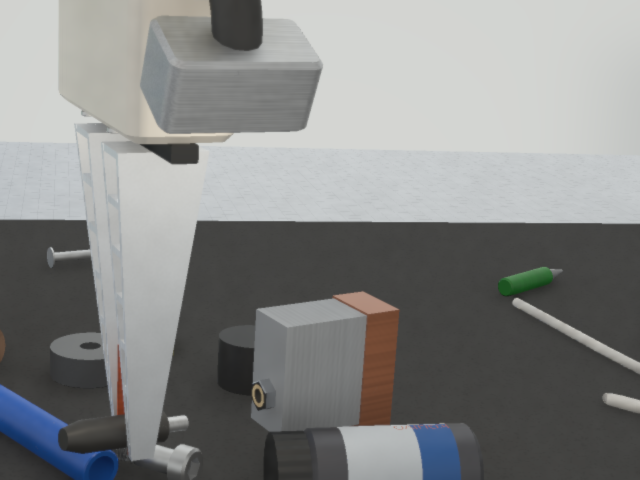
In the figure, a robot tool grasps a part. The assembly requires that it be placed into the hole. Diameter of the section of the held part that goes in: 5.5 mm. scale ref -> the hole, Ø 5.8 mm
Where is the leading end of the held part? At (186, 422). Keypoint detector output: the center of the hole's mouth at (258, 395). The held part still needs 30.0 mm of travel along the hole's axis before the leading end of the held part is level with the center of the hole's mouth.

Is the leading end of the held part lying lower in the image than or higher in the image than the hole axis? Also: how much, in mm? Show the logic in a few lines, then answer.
Tip at (186, 422), hole at (258, 395)
Gap along the axis ≈ 30.0 mm
Pushed straight in, it lands at (257, 409)
Its miss has a component of 12.9 px toward the bottom of the picture
Scale that way ≈ 2.63 px/mm
Offset = 12.9 / 2.63 = 4.9 mm
Final answer: lower, 4.9 mm

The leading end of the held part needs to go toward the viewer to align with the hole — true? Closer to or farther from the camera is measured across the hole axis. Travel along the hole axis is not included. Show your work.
Tip at (186, 422), hole at (258, 395)
Gap along the axis ≈ 30.0 mm
Pushed straight in, it lands at (257, 409)
Its miss has a component of 3.3 px away from the viewer
Scale that way ≈ 1.22 px/mm
Offset = 3.3 / 1.22 = 2.7 mm
Final answer: yes

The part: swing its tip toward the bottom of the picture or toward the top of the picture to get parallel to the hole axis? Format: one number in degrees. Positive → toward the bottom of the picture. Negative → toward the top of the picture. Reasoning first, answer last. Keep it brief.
Tip at (186, 422)
50 mm back along its center line: (63, 439)
If it were straight, that would be at (55, 447)
The difference has a component of 6.5 px toward the top of the picture
At about 2.94 px/mm, that's 6.5 / 2.94 = 2.2 mm
Its tail end leans asin(2.2 / 50) = 3° that way, so its tip points toward the bottom of the picture
Final answer: -3

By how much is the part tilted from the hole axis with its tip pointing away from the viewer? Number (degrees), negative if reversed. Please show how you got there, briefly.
Tip at (186, 422)
50 mm back along its center line: (63, 439)
If it were straight, that would be at (55, 447)
The difference has a component of 6.9 px toward the viewer
At about 0.92 px/mm, that's 6.9 / 0.92 = 7.5 mm
Its tail end leans asin(7.5 / 50) = 9° that way, so its tip points away from the viewer
Final answer: 9

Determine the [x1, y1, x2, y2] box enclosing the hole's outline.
[254, 388, 261, 403]

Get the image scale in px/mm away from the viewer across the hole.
1.2

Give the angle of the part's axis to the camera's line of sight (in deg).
57 degrees

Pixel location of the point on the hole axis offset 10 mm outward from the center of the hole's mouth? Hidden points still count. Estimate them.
(235, 400)

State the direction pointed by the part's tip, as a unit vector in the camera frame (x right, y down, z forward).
[0.76, -0.01, 0.64]

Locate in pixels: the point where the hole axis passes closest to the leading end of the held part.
(187, 408)
